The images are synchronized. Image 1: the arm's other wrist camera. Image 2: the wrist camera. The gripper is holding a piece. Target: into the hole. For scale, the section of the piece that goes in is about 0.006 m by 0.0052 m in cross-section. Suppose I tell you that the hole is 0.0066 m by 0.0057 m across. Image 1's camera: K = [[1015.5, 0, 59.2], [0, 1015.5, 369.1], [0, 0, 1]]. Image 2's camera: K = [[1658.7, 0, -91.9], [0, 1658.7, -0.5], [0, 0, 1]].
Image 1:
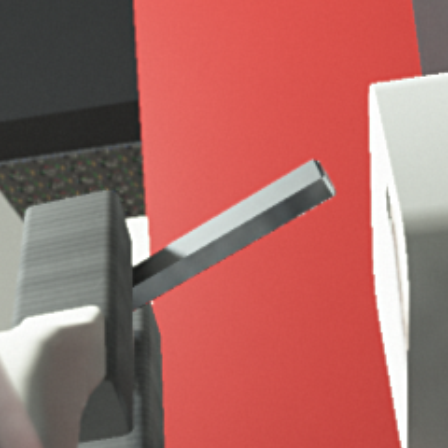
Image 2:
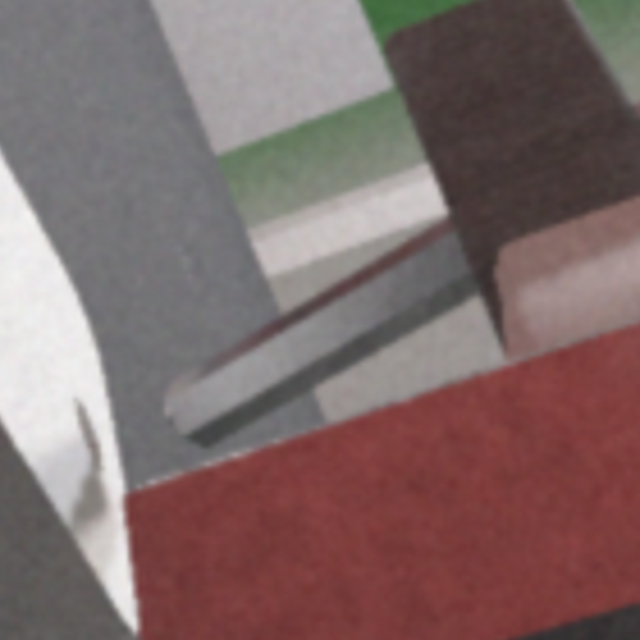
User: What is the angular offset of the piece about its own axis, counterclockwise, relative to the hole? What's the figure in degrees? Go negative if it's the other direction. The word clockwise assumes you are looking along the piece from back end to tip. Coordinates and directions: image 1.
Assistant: -20

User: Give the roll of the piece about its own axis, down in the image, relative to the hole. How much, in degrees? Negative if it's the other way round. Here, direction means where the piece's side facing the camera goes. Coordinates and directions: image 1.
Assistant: 20

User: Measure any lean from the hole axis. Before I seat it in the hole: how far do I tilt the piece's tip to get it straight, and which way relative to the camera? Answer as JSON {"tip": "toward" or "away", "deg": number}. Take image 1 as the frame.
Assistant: {"tip": "away", "deg": 7}

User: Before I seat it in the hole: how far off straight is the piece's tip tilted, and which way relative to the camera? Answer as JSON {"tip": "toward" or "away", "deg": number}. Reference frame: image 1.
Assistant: {"tip": "toward", "deg": 7}

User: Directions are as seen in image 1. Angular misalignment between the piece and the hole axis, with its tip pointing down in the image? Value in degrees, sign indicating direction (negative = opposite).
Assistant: -23

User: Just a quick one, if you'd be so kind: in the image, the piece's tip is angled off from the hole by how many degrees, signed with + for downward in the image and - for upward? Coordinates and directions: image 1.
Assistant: -23°

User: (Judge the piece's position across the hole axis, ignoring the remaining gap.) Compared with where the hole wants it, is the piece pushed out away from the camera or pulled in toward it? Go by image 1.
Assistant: Pulled in

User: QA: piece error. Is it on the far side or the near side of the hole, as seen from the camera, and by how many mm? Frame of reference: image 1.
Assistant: Near side, 0.9 mm
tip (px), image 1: (326, 176)
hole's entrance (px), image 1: (388, 209)
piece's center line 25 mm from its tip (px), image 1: (157, 275)
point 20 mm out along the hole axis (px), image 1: (226, 229)
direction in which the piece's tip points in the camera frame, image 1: [0.80, -0.46, -0.38]
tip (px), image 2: (184, 417)
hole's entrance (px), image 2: (88, 432)
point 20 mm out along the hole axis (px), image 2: (327, 348)
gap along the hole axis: 0.70 cm
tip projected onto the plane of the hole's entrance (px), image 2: (105, 445)
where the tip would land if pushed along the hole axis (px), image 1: (386, 168)
